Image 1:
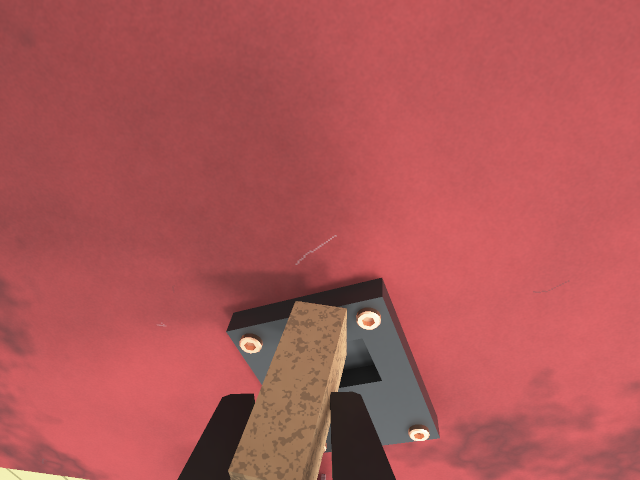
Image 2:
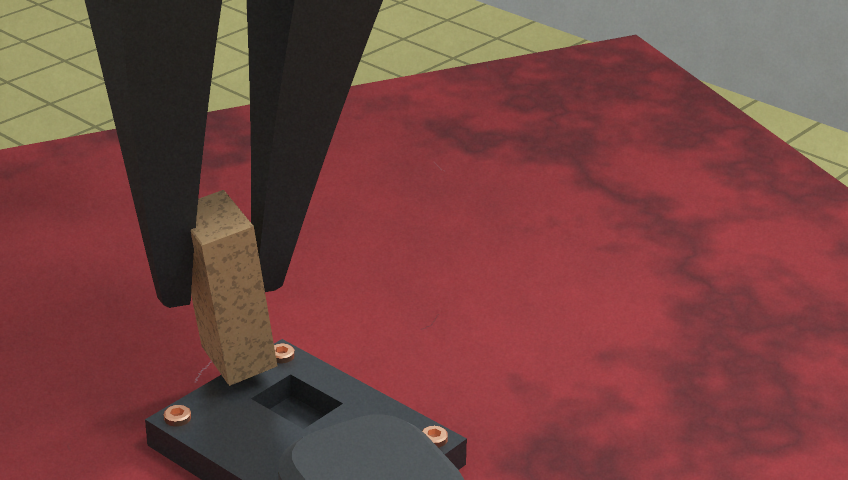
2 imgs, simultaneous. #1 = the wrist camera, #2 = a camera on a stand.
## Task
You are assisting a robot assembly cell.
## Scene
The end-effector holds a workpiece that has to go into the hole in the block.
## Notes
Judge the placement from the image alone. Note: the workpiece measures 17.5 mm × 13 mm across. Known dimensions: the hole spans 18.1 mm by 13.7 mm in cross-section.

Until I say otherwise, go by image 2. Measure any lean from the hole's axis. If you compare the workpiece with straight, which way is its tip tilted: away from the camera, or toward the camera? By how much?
Away from the camera, 6 degrees
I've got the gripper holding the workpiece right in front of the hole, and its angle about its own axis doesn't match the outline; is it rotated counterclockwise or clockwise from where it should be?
It's rotated 20° clockwise from where it should be.
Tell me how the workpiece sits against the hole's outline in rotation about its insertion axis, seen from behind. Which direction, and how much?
Clockwise, 20 degrees
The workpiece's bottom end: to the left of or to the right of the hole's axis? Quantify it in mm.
Left, 13.6 mm
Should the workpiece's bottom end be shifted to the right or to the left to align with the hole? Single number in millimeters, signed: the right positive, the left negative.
13.6
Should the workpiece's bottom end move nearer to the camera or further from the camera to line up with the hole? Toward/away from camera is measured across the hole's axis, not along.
Nearer
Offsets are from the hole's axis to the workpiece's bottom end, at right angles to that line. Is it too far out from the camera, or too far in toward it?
Too far out from the camera, 13.9 mm.
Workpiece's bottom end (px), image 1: [322, 327]
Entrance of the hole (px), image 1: [349, 364]
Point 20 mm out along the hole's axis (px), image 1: [345, 426]
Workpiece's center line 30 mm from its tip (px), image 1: [289, 434]
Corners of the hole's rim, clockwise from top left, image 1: [316, 347], [362, 338], [382, 380], [338, 388]
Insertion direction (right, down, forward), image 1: [0.11, -0.55, 0.83]
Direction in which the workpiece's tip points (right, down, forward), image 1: [0.23, -0.59, 0.78]
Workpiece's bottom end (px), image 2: [239, 357]
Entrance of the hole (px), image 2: [296, 401]
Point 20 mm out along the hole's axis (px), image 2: [294, 333]
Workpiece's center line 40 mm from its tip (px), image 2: [215, 229]
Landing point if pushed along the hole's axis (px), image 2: [240, 370]
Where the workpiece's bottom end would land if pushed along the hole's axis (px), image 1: [323, 316]
